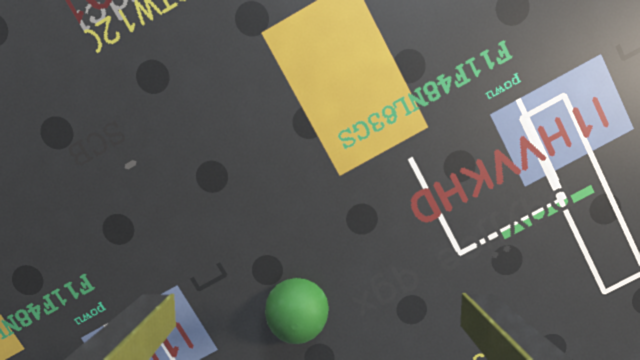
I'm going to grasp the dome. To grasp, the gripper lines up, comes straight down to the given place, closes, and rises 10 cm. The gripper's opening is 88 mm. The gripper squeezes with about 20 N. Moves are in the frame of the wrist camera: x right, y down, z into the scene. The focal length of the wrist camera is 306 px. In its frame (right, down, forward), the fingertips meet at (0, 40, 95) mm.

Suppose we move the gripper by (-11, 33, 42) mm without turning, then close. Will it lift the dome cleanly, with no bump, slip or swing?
No.

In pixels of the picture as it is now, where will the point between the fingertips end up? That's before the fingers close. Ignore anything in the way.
(293, 344)

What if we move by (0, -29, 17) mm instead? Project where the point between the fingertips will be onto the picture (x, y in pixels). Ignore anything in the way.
(318, 210)

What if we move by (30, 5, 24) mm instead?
(397, 295)

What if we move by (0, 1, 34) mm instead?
(318, 277)

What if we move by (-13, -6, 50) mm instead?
(290, 251)
